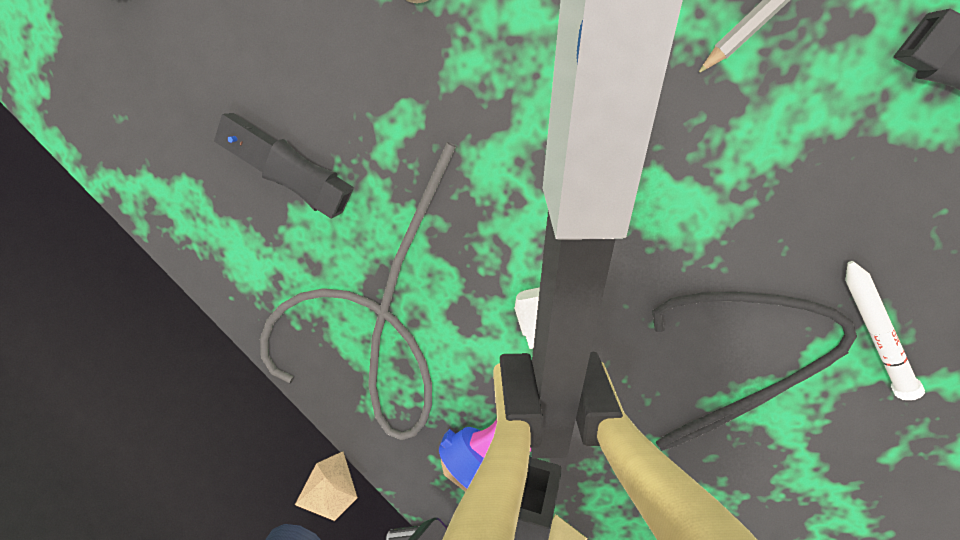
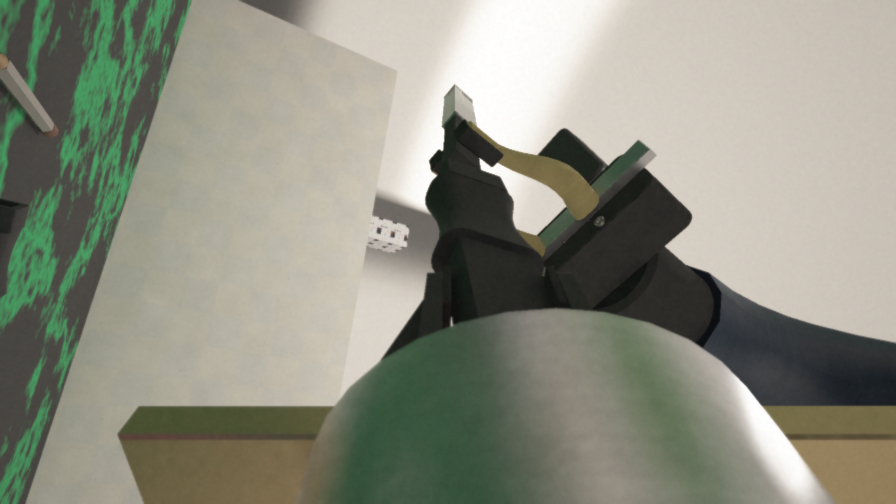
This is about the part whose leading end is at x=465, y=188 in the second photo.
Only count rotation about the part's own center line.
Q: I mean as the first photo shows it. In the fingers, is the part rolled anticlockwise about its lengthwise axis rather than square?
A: yes
